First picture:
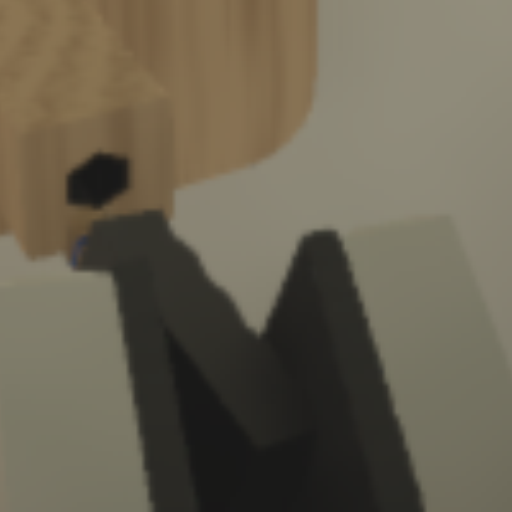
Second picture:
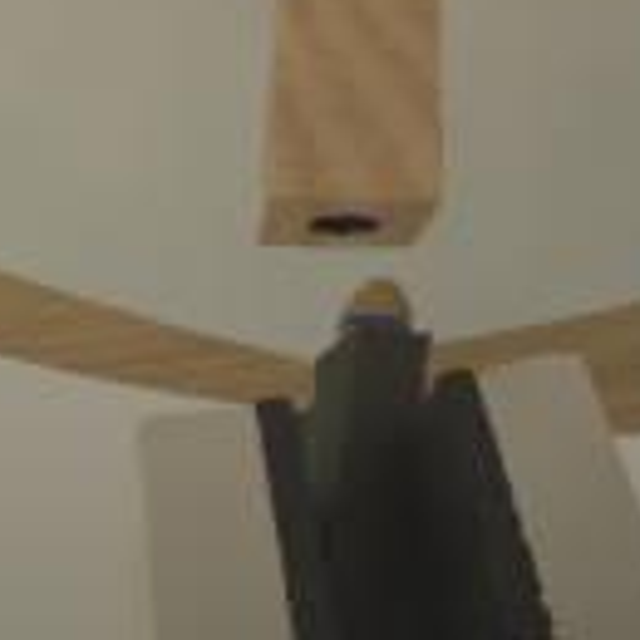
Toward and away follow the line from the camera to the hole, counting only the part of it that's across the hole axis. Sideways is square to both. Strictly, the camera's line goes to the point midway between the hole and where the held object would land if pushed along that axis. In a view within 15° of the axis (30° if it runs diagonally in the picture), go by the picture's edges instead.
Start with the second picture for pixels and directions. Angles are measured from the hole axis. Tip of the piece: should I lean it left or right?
Left.

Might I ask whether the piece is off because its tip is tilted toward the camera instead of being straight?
No

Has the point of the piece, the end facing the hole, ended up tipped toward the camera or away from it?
Away from it

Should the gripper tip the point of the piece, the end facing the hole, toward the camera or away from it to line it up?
Toward the camera

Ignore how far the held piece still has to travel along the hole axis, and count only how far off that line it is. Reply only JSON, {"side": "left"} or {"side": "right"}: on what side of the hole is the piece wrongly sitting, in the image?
{"side": "right"}

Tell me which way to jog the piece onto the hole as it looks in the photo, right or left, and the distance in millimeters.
Left, 3 millimeters

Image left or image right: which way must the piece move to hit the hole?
Image left

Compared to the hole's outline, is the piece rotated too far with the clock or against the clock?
with

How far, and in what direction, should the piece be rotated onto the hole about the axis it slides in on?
12 degrees counterclockwise
